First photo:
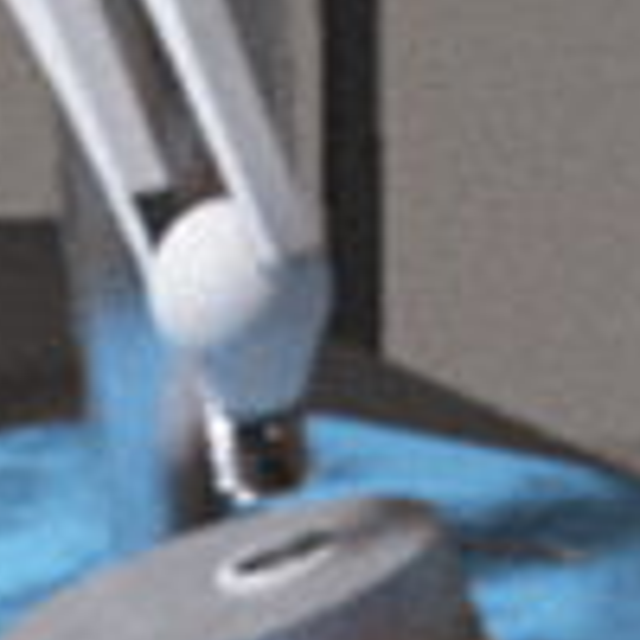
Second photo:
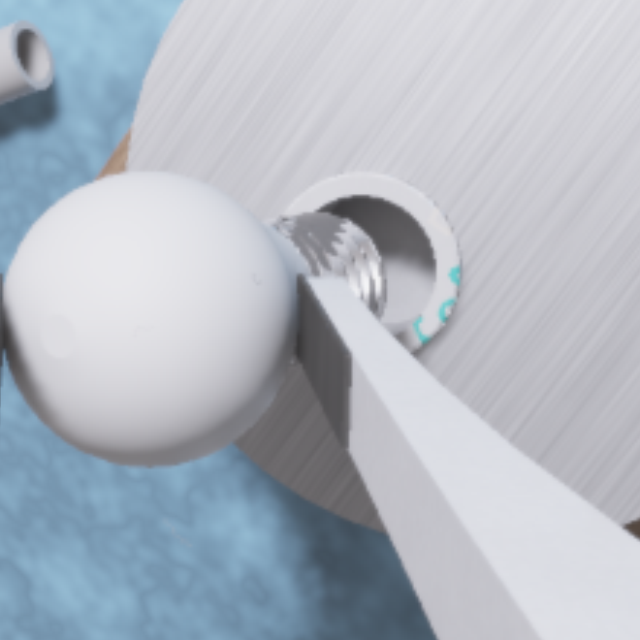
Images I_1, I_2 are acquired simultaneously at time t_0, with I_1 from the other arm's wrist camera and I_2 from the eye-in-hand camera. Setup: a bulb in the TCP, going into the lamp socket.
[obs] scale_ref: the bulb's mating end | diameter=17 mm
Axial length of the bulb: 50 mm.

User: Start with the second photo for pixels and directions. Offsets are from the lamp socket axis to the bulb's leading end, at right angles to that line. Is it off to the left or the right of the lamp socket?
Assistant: left
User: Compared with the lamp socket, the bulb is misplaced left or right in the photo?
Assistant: Left
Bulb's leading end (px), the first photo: (265, 482)
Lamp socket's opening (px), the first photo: (280, 554)
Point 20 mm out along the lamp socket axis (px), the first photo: (244, 446)
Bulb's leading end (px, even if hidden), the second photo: (324, 283)
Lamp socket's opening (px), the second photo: (361, 268)
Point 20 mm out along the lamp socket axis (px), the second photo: (330, 287)
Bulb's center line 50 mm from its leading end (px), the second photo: (59, 335)
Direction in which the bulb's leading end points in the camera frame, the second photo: [0.62, -0.05, 0.78]
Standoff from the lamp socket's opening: 13 mm
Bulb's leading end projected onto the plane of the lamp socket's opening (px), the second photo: (345, 271)
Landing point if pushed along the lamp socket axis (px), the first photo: (289, 554)
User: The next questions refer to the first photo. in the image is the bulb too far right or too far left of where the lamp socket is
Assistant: too far right
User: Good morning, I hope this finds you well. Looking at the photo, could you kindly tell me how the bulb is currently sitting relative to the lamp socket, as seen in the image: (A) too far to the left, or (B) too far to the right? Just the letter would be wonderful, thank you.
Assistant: B
